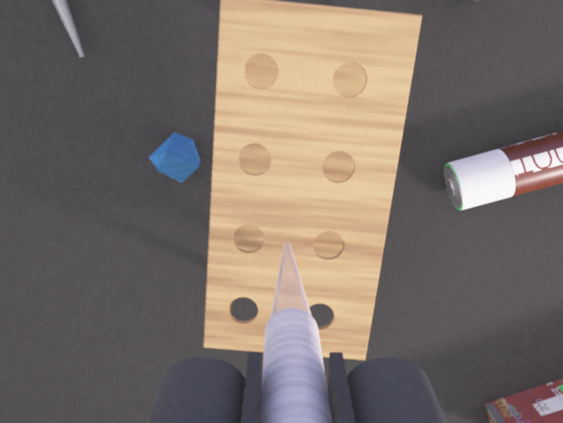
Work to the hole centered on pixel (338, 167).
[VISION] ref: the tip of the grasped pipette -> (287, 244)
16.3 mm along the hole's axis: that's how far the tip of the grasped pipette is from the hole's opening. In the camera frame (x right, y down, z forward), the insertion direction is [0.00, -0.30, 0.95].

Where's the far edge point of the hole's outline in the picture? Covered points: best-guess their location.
(341, 182)

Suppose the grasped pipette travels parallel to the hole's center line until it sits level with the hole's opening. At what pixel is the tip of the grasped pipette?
(286, 227)

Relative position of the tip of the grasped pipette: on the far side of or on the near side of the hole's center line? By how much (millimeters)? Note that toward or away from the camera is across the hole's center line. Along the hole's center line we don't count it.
Far side, 16 mm

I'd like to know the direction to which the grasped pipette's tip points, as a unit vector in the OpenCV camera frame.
[0.00, -0.26, 0.96]

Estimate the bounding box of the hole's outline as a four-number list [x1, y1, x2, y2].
[322, 150, 355, 182]

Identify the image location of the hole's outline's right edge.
(354, 163)

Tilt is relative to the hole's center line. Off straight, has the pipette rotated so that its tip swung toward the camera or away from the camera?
Away from the camera

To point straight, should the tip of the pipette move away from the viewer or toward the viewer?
toward

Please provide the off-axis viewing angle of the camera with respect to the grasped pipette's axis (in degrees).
19°

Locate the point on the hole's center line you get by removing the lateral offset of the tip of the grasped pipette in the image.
(345, 178)
